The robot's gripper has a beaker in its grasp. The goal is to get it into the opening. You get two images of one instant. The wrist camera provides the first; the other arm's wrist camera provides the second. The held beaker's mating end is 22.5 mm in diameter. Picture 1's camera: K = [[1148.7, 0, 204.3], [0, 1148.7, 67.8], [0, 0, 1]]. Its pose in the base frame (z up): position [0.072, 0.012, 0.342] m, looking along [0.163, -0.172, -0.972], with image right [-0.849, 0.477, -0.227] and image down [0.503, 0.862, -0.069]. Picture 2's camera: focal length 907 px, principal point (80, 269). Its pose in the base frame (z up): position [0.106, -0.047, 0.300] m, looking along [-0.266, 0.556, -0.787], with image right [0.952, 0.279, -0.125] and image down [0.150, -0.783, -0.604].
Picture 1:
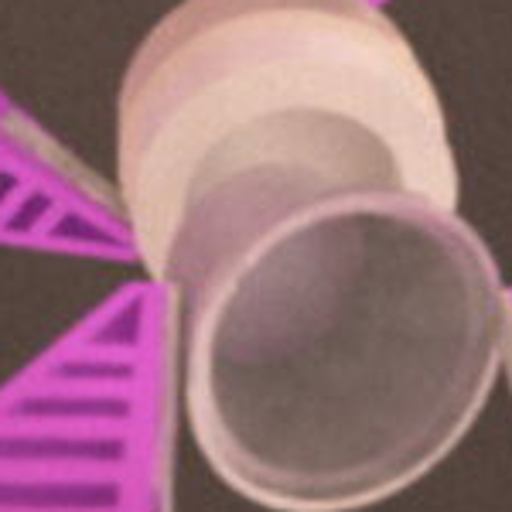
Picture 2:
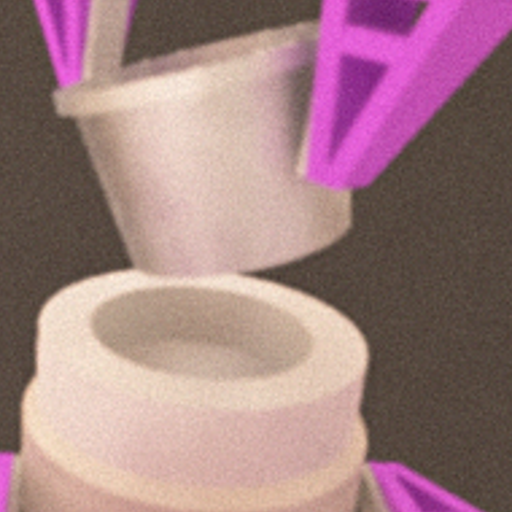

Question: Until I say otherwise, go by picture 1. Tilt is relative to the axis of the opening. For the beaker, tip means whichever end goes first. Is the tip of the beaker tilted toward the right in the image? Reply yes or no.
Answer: no

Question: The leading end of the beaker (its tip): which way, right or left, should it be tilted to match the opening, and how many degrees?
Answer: Right, 17°

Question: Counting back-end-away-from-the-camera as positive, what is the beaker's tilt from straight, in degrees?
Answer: -5 degrees

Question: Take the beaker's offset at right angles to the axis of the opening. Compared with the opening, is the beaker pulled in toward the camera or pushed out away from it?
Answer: Pulled in

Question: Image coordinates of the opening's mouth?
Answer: (295, 208)

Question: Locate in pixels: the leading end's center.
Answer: (269, 267)

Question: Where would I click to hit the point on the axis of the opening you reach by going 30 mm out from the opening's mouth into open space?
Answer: (342, 386)

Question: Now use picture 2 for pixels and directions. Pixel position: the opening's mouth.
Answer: (200, 327)

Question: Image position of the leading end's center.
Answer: (239, 240)

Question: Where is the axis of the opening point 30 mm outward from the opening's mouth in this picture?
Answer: (228, 54)

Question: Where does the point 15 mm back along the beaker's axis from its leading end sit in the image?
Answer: (209, 97)

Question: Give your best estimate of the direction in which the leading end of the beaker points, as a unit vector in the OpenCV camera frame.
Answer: [0.24, 0.94, 0.26]

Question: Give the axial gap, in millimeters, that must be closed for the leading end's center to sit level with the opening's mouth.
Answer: 11.7 mm

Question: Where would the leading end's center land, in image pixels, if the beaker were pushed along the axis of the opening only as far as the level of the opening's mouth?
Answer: (227, 342)

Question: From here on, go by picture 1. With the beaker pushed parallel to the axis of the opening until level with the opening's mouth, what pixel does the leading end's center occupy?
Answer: (257, 207)
